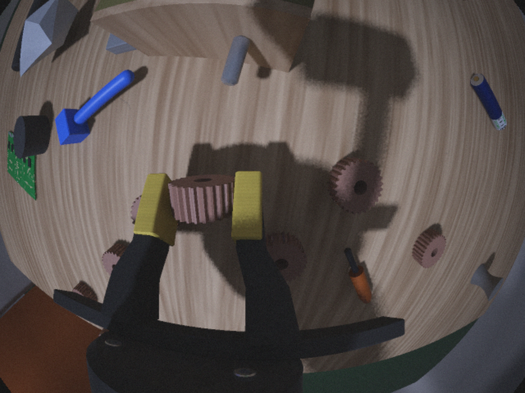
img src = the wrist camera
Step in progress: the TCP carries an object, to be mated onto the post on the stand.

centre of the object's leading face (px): (202, 180)
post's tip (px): (228, 84)
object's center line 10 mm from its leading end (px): (204, 207)
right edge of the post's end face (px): (233, 85)
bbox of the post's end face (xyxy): [223, 82, 233, 86]
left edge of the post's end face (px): (223, 83)
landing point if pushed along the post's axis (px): (223, 85)

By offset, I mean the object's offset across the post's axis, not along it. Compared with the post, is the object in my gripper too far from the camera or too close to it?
It's too far from the camera.

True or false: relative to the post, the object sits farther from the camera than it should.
True

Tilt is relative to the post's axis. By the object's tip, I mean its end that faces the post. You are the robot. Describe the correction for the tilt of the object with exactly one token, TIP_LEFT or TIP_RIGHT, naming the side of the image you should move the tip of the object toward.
TIP_RIGHT

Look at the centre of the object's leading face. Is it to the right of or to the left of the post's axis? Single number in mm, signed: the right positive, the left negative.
-1

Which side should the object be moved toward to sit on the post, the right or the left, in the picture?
right

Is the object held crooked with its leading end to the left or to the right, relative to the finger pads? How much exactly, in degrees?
0 deg

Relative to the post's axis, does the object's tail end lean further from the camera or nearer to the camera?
nearer
